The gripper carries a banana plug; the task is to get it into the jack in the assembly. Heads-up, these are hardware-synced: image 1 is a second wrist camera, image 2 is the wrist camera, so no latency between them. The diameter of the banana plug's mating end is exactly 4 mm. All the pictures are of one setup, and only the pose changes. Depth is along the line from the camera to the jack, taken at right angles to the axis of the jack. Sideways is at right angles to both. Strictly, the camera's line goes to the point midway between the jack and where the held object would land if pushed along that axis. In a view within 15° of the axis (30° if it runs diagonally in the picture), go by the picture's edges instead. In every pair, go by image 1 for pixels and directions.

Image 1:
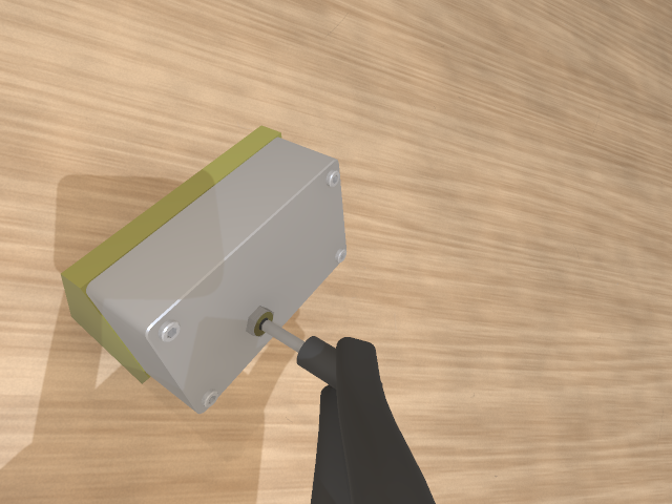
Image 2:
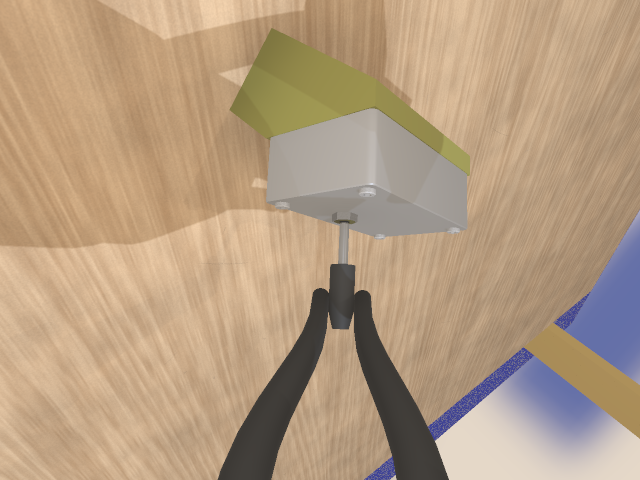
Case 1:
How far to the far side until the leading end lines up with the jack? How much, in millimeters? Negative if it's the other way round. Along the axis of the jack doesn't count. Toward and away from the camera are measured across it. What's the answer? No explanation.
0.0
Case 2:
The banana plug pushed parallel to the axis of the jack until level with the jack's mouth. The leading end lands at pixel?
(263, 323)

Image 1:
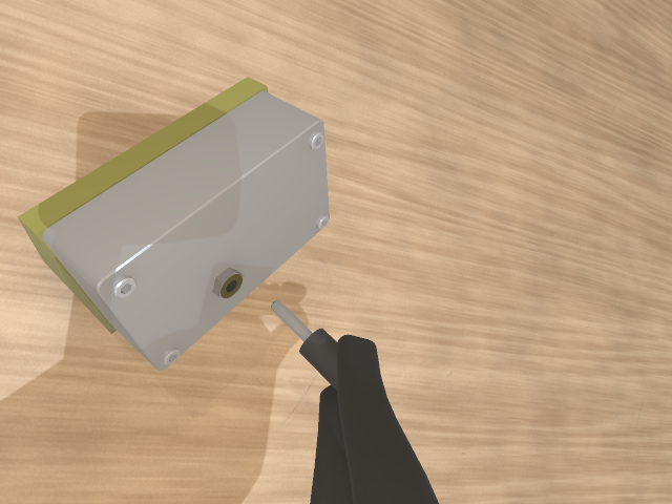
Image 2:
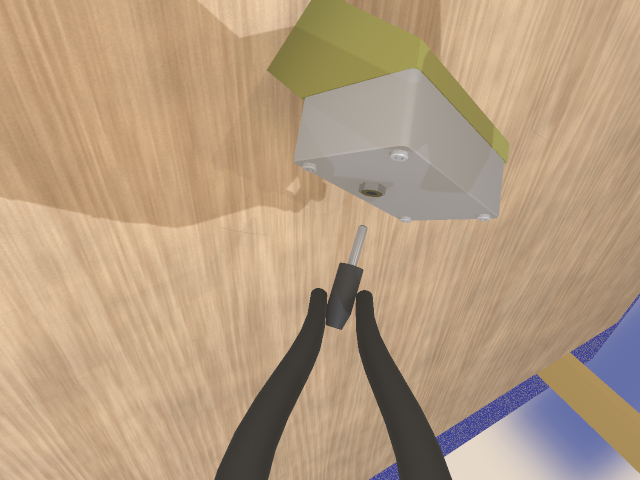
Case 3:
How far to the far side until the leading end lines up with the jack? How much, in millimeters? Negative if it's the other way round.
-8.0
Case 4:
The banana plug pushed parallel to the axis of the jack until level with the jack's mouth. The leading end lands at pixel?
(249, 284)
